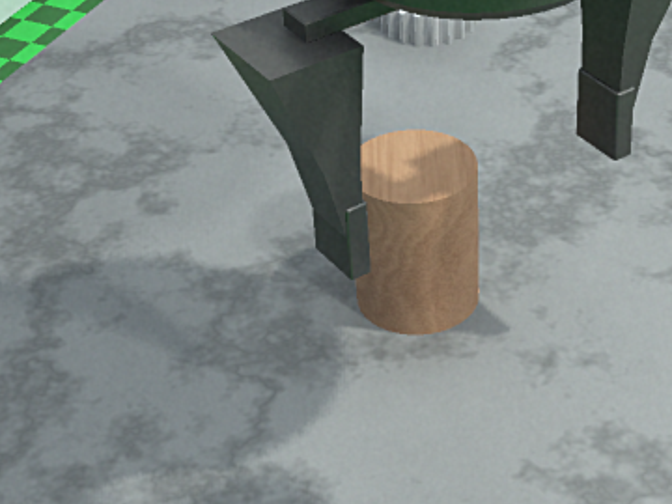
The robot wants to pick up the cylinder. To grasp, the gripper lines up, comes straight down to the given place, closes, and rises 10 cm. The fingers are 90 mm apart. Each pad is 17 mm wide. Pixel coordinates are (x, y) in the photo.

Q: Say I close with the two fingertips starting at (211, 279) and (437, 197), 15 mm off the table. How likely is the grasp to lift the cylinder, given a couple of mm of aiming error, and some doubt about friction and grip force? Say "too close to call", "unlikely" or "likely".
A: unlikely
